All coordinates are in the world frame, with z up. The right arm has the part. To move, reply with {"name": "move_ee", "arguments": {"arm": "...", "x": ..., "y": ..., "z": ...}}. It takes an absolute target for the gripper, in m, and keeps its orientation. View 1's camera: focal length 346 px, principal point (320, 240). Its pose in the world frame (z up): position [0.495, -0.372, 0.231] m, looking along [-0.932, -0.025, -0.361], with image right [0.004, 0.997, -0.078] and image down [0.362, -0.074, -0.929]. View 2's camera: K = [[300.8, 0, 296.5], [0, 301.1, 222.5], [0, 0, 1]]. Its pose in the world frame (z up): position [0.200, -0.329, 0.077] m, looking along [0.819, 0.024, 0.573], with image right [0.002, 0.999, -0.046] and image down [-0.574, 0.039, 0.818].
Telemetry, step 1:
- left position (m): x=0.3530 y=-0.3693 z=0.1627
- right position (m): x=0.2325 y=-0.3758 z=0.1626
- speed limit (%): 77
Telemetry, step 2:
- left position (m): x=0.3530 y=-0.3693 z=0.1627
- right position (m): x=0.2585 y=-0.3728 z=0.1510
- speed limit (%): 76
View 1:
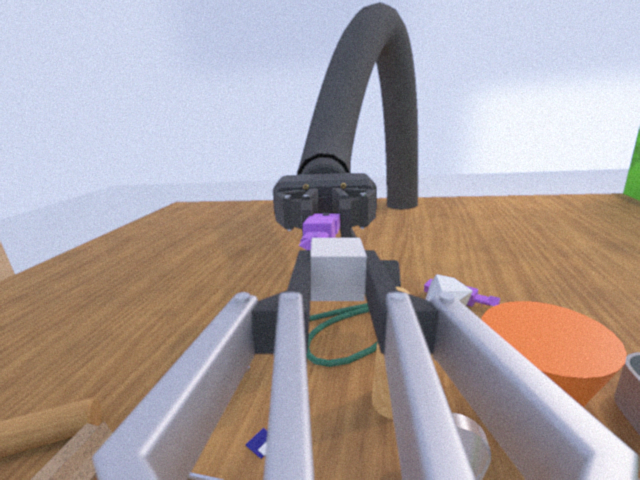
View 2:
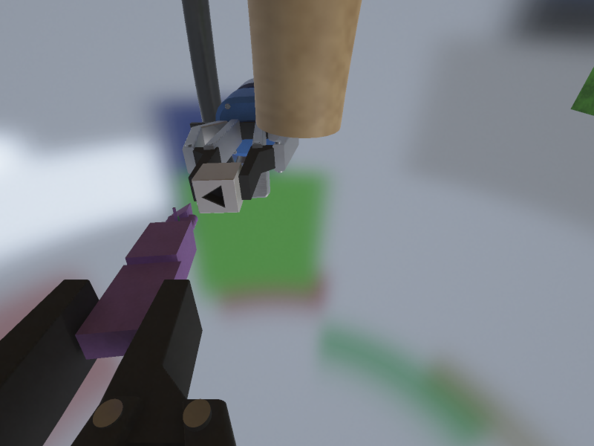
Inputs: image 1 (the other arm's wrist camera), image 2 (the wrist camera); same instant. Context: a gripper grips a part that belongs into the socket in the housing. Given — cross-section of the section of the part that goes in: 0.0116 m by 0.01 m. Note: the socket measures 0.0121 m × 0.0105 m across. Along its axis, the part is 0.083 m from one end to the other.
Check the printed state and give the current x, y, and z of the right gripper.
x=0.2585 y=-0.3728 z=0.1510
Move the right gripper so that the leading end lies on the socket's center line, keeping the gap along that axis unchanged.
{"name": "move_ee", "arguments": {"arm": "right", "x": 0.2586, "y": -0.3607, "z": 0.1489}}
